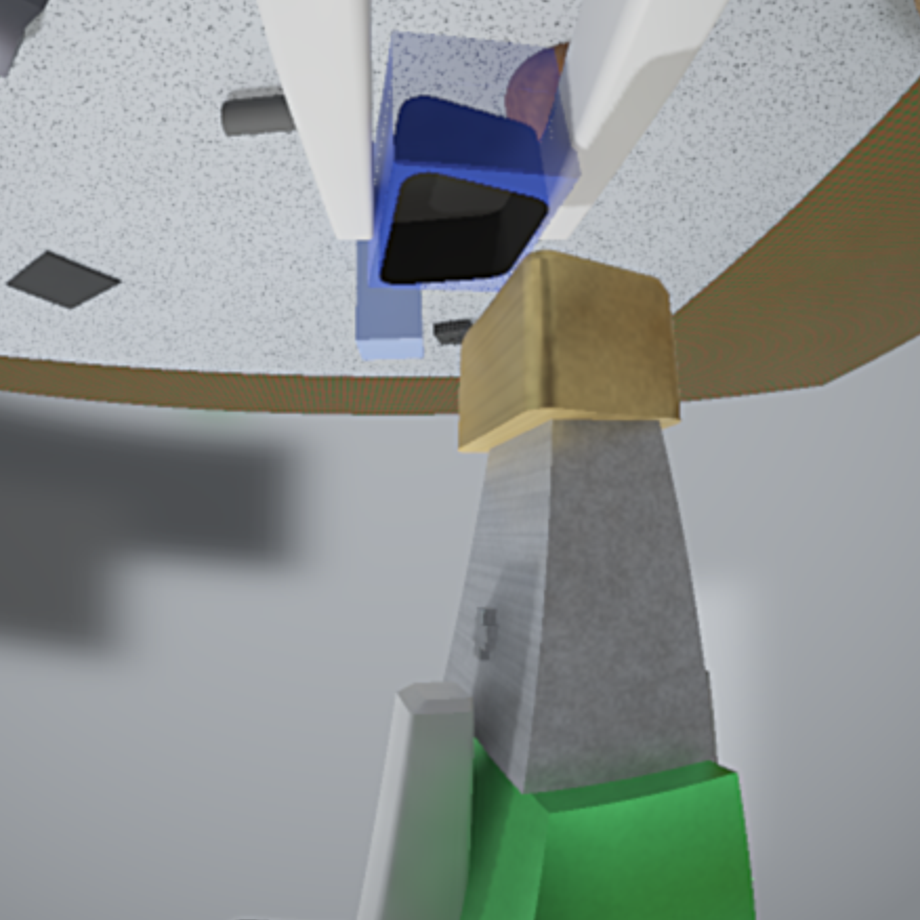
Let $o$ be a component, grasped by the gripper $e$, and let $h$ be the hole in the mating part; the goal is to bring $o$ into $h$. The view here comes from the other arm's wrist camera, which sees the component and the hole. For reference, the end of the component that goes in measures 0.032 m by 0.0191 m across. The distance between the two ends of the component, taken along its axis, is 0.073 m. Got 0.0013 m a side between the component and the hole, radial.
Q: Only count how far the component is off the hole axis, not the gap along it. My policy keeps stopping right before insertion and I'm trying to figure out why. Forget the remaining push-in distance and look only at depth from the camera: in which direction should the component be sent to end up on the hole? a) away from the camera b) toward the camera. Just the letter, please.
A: a
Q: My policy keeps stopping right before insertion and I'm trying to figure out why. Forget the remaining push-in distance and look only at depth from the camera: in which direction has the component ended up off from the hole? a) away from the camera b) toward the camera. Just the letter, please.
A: b
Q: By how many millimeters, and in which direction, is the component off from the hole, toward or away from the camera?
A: 10.6 mm toward the camera
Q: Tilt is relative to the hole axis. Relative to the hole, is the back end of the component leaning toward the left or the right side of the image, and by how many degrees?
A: Toward the left side, 4 degrees
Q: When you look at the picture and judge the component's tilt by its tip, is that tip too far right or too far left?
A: The tip is too far right.
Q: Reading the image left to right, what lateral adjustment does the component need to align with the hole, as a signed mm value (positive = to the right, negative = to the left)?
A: -12.7 mm
